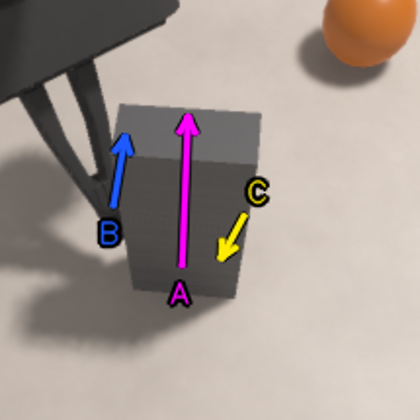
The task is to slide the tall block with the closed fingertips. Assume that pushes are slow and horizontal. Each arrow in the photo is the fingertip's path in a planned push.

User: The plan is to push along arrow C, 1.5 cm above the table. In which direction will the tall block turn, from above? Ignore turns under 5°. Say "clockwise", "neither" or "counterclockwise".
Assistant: clockwise
